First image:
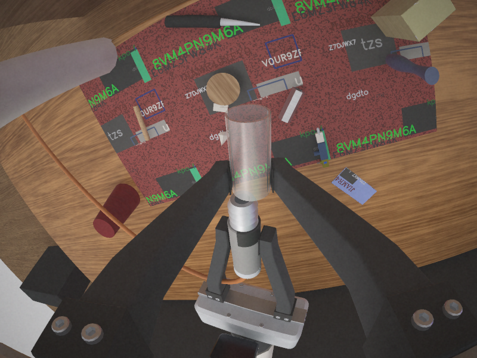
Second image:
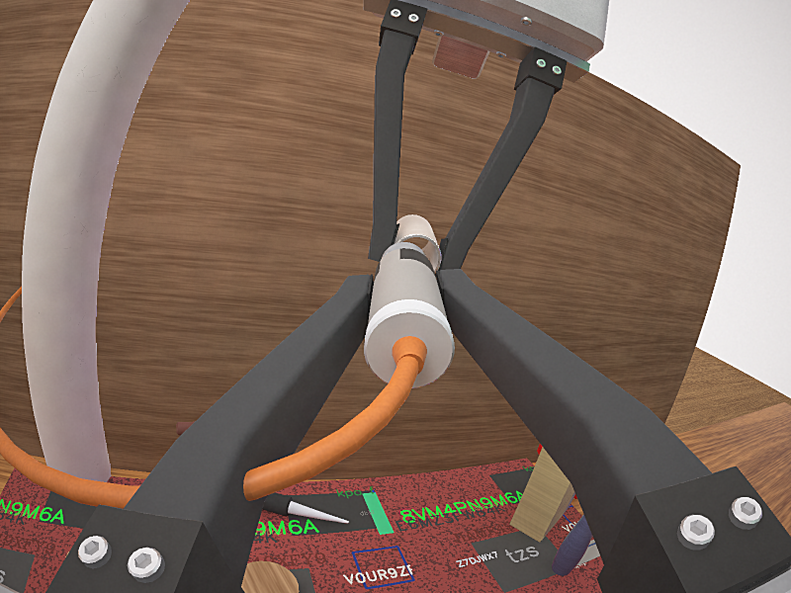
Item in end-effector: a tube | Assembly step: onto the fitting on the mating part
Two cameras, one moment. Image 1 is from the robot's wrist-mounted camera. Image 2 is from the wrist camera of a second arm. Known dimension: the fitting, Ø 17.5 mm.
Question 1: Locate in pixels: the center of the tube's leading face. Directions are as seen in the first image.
[251, 188]

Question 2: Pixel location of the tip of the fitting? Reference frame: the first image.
[242, 198]

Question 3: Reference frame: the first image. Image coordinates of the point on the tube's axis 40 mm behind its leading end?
[248, 119]

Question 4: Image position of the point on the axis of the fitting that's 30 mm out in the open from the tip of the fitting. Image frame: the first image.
[238, 153]

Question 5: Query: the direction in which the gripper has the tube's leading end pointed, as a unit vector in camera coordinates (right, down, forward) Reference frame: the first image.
[0.06, 0.77, 0.63]

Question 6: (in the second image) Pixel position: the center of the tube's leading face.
[416, 258]

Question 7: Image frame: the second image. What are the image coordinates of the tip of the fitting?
[403, 261]

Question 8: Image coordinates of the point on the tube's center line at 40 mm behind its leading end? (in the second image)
[412, 236]

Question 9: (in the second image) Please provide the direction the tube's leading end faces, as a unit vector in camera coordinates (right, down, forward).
[0.01, 0.37, -0.93]

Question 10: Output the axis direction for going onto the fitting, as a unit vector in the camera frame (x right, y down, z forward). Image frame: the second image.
[0.01, 0.37, -0.93]

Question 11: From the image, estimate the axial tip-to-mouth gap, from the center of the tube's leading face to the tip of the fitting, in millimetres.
7.5 mm

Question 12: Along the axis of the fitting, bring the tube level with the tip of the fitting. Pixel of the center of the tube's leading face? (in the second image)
[417, 264]

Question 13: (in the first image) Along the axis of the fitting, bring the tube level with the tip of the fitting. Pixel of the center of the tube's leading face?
[251, 198]

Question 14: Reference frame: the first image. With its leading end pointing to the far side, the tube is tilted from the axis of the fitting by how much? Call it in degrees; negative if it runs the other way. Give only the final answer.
0

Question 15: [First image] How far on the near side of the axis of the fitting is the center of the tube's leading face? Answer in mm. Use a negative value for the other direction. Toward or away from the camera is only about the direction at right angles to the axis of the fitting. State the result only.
0.6

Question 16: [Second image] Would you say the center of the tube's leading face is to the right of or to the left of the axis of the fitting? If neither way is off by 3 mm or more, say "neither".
right

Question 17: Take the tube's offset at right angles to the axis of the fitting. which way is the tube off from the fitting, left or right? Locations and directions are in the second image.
right
